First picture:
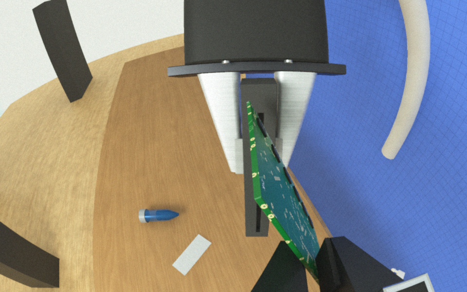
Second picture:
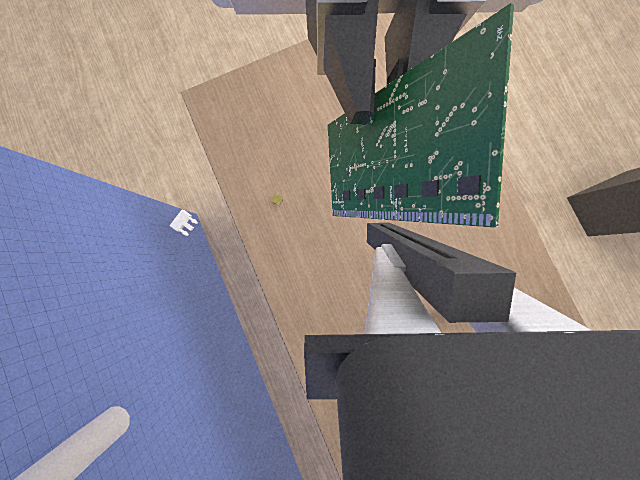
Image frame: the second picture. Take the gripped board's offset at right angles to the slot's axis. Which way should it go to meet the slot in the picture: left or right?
Right

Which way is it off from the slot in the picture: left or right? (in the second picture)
Left

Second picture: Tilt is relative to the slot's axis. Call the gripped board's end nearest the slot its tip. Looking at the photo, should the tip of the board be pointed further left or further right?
It should be pointed further left.

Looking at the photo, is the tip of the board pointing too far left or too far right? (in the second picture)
It's pointing too far right.

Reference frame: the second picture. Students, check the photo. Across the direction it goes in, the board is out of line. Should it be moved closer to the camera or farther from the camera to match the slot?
Farther

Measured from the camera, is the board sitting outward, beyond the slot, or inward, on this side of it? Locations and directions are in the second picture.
Inward

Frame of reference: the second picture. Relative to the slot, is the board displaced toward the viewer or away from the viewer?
Toward the viewer
